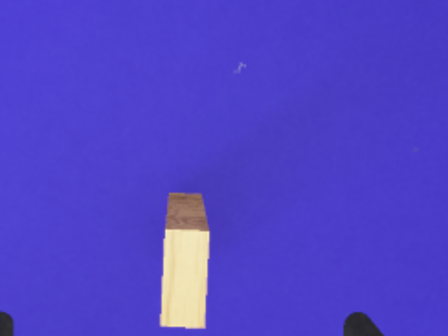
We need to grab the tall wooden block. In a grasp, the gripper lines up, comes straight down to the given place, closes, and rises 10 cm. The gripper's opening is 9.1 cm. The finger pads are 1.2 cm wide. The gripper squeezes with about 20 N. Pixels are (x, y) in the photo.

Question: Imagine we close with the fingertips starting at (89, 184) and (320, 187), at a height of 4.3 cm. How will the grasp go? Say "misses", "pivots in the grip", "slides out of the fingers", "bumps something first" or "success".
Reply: misses
